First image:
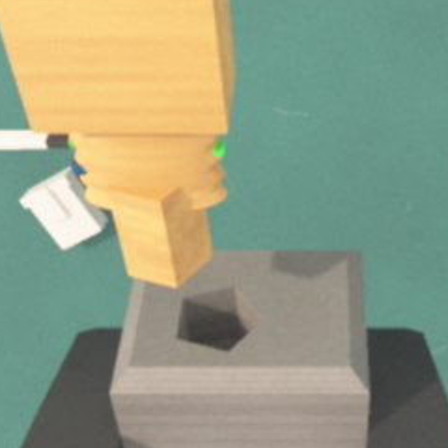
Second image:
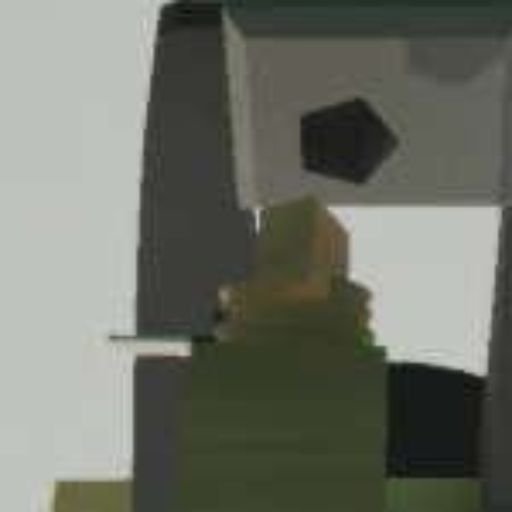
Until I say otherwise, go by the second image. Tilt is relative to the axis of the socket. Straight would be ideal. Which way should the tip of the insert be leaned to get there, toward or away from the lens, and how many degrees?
Away from the lens, 3°
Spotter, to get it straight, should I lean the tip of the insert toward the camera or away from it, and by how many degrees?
Away from the camera, 3°
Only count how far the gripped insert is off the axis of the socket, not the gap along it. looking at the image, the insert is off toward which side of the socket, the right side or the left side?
the left side
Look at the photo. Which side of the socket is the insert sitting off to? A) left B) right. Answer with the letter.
A
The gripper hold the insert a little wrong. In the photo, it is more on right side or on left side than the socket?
Left side
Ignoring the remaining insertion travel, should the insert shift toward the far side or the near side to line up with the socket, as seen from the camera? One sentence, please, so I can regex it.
It should shift toward the near side.
